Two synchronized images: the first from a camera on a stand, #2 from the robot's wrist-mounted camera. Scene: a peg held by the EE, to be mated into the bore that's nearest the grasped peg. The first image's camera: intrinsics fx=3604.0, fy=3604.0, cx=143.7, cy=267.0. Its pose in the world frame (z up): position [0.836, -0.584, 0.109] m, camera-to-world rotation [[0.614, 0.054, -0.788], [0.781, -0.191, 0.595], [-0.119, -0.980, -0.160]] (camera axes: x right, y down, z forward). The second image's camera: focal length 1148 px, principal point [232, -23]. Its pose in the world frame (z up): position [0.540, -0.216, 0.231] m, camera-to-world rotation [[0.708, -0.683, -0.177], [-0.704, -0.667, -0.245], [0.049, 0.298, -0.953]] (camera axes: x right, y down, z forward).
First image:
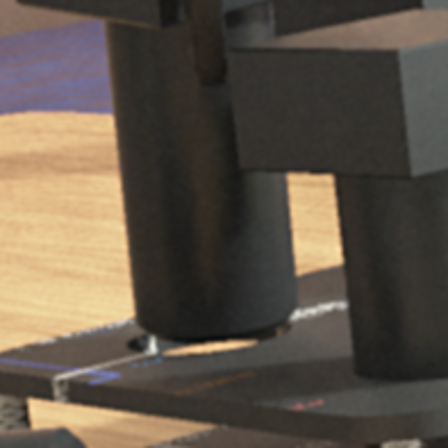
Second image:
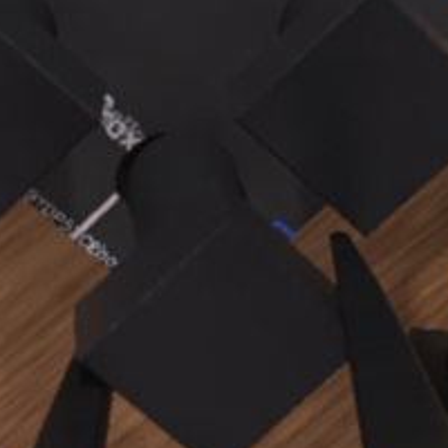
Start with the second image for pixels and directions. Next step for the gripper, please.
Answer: Swing the peg's back end 6 deg left, pivoting on its tip. Shift the peg 2 mm left and 2 mm away from the camera. Then slide it straight in.
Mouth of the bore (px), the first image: [208, 335]
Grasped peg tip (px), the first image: [218, 323]
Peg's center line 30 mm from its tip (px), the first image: [196, 103]
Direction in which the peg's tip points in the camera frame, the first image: [0.10, 0.96, 0.26]
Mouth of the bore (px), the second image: [170, 182]
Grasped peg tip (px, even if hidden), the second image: [182, 179]
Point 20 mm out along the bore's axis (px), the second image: [170, 233]
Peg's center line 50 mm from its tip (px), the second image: [216, 316]
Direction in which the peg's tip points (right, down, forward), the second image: [-0.15, -0.27, 0.95]
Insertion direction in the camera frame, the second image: [-0.05, -0.30, 0.95]
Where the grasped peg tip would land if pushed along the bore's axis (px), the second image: [182, 174]
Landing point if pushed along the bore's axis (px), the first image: [219, 337]

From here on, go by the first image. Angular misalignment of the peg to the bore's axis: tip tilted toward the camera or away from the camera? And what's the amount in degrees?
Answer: Away, 6 deg

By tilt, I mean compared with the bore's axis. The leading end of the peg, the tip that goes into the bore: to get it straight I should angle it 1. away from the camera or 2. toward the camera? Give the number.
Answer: 2
